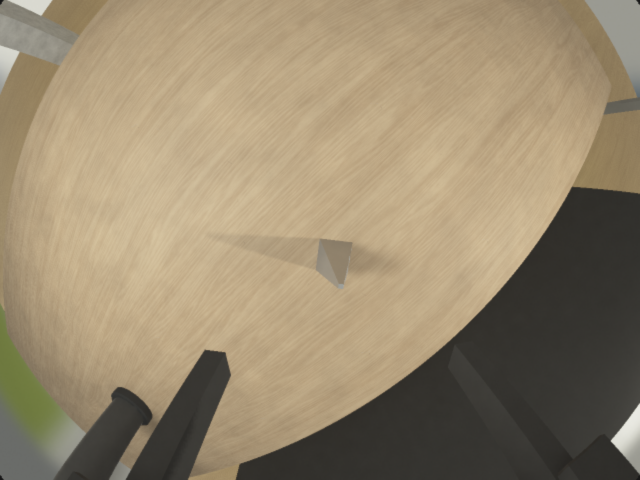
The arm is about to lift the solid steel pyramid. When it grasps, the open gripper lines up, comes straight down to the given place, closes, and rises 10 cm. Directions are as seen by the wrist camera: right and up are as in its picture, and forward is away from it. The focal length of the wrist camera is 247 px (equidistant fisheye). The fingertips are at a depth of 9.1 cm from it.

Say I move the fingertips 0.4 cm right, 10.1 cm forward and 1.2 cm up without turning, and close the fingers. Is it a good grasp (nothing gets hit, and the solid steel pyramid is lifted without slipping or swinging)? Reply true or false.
false
